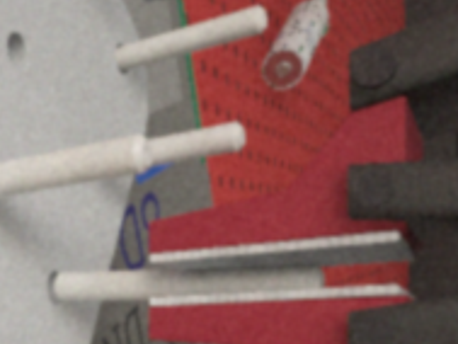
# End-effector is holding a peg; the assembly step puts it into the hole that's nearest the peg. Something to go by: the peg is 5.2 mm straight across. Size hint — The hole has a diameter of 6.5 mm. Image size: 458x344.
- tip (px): (58, 286)
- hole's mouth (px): (56, 287)
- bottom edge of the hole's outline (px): (57, 304)
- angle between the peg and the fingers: 3°
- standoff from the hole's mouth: 2.0 mm
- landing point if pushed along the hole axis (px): (49, 287)
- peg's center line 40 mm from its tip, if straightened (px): (277, 271)
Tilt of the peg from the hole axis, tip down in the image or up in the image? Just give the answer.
up
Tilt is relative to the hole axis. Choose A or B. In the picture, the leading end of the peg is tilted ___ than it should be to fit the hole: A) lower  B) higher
B
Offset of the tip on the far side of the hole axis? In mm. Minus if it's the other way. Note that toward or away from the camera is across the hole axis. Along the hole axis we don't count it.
-2.4
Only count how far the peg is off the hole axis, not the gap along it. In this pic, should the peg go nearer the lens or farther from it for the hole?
Farther
